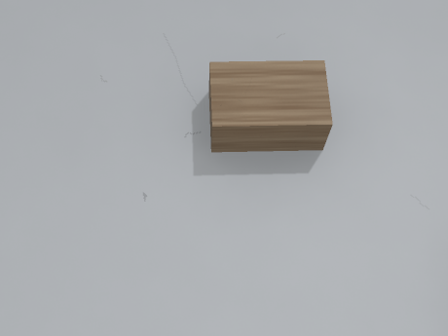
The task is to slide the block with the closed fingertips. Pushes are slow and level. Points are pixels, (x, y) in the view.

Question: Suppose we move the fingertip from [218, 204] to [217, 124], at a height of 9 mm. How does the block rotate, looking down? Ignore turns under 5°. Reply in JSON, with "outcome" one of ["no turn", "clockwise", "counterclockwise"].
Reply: {"outcome": "clockwise"}

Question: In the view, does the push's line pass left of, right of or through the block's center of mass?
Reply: Left of it

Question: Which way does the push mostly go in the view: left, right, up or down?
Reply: up
